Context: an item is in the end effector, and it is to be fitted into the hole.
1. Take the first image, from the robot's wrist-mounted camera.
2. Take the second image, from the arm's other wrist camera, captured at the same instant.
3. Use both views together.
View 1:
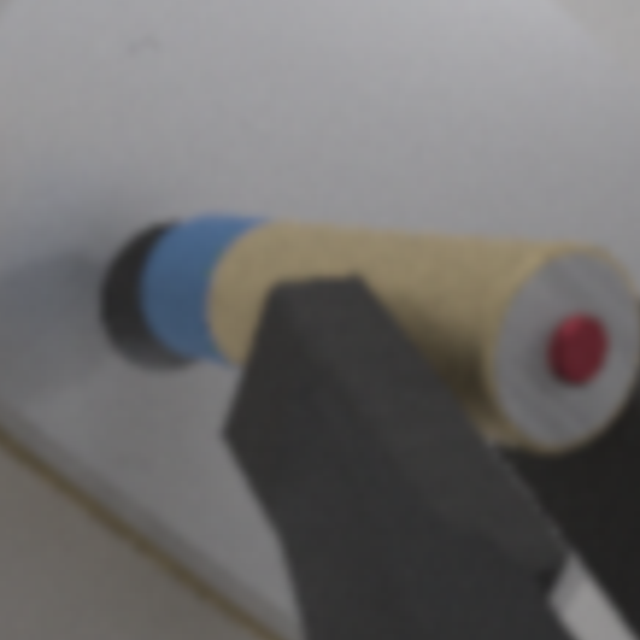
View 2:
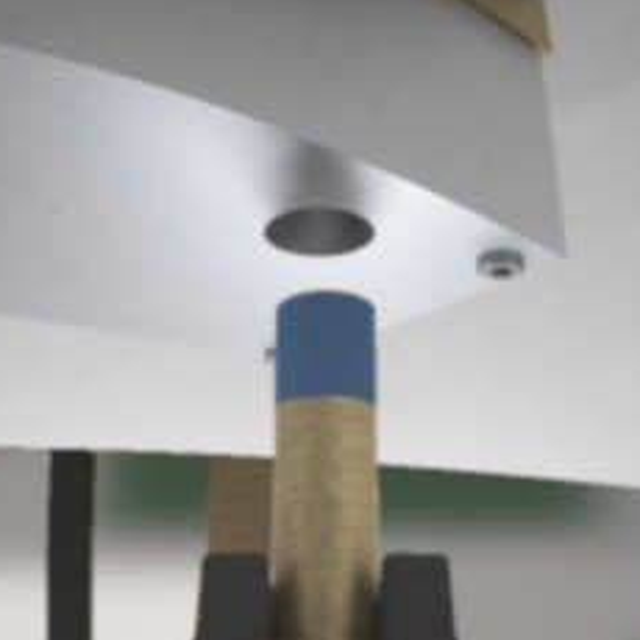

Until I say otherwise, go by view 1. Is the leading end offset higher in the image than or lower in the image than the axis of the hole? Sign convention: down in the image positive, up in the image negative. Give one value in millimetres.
-1.5

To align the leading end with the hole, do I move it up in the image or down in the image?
down

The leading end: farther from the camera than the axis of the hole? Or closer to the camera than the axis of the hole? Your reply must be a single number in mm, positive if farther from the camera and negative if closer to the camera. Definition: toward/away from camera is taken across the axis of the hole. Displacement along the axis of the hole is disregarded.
-1.0

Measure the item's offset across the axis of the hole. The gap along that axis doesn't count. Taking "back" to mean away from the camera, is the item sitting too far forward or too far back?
too far forward
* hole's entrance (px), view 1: (169, 297)
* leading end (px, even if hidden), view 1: (205, 285)
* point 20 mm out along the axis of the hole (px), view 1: (289, 323)
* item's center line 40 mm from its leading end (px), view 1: (525, 341)
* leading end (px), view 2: (325, 307)
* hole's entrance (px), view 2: (319, 233)
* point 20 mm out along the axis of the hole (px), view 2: (318, 411)
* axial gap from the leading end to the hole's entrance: 8.0 mm
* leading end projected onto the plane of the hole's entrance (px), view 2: (325, 240)
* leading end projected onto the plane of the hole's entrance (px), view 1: (162, 276)

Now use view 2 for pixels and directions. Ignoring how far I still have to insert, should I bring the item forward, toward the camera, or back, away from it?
I should bring it forward.

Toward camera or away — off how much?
1.7 mm away from the camera.
